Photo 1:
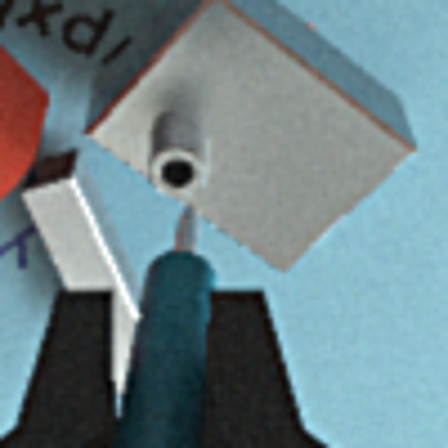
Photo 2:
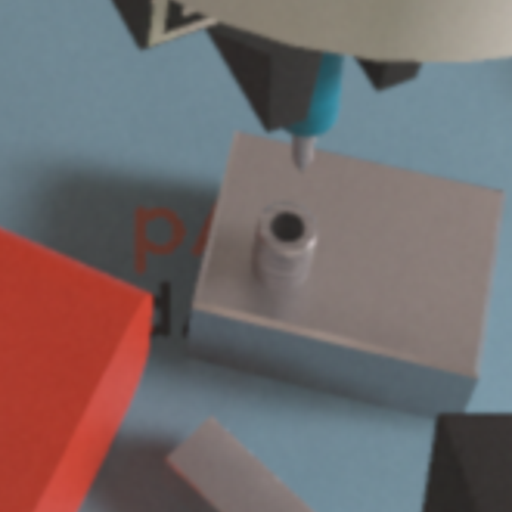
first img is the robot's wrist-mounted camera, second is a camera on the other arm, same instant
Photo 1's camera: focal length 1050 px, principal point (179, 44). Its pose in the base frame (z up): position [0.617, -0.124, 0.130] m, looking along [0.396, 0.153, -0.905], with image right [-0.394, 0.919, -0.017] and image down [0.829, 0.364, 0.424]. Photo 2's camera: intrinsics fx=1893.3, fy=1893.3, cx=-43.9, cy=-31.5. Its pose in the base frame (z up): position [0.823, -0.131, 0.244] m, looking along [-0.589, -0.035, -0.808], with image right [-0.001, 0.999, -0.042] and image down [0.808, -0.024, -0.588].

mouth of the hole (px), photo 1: (177, 173)
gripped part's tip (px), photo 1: (191, 204)
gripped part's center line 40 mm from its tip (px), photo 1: (161, 419)
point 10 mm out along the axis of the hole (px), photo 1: (176, 212)
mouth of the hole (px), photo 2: (287, 227)
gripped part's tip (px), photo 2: (301, 172)
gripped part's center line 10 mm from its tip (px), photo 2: (303, 135)
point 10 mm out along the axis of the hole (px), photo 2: (294, 193)
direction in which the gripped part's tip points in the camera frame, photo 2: [0.11, 0.58, 0.81]
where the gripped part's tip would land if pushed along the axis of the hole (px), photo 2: (293, 210)
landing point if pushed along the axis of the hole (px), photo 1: (191, 161)
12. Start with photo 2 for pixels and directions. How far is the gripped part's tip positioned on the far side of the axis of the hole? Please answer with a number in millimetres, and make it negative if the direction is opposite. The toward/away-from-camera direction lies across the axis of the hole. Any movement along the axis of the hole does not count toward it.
+2.9
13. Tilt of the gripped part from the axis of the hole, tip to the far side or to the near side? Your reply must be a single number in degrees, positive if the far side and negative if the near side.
+1.4
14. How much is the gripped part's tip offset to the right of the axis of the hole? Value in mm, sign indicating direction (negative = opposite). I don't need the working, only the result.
+0.3
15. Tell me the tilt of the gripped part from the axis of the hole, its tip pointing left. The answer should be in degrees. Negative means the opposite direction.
-3.8
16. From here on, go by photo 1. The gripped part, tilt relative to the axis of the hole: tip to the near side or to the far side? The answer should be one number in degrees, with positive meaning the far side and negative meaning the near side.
+1.3
